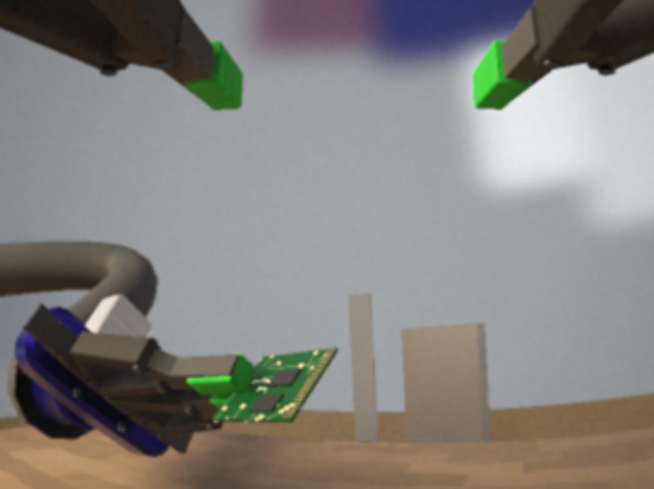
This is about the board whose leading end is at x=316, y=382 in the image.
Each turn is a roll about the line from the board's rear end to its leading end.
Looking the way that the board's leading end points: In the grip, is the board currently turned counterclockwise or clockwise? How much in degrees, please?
counterclockwise, 17°
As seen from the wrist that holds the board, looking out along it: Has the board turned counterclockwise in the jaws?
yes
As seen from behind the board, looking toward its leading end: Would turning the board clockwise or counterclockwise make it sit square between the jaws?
clockwise
